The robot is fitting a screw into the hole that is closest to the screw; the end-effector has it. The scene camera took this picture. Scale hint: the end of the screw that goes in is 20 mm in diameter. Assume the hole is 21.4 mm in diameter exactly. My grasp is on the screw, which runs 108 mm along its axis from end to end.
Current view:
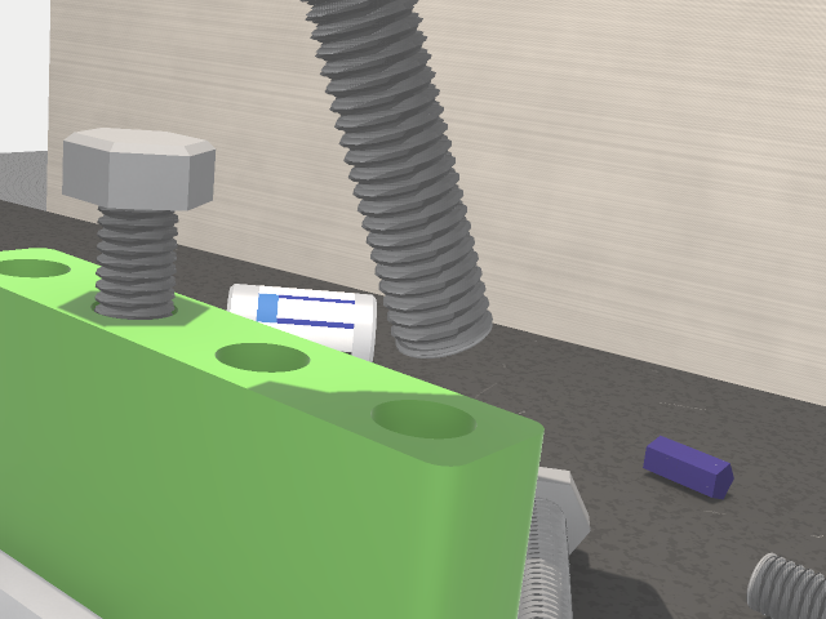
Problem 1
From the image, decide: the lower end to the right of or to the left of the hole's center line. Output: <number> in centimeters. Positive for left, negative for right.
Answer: -0.23
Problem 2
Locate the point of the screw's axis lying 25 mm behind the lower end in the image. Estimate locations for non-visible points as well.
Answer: (414, 216)
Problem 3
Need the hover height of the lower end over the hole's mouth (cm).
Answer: 1.80
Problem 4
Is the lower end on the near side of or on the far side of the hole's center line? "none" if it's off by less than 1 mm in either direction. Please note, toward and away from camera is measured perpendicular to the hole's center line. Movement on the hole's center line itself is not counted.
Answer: near side
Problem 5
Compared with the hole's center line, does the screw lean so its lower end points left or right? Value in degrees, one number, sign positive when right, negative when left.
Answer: +19
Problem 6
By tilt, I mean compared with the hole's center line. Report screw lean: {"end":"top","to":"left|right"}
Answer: {"end":"top","to":"left"}
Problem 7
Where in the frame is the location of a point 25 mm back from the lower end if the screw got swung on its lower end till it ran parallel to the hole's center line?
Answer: (459, 208)
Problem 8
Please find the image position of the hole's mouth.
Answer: (423, 418)
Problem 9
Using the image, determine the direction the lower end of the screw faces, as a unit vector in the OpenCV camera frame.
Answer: [0.24, 0.89, 0.39]
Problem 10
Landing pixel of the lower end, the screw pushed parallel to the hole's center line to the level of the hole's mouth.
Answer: (434, 422)
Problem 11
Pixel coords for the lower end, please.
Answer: (444, 335)
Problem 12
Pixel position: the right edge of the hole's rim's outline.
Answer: (476, 424)
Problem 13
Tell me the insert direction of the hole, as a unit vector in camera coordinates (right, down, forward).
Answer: [-0.10, 0.96, 0.25]
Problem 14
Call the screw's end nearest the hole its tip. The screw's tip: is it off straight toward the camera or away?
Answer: Away, by 10°.
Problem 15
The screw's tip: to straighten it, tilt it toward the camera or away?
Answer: Toward, by 10°.
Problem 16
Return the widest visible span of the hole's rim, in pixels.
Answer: 107
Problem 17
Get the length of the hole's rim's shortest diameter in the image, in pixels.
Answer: 37
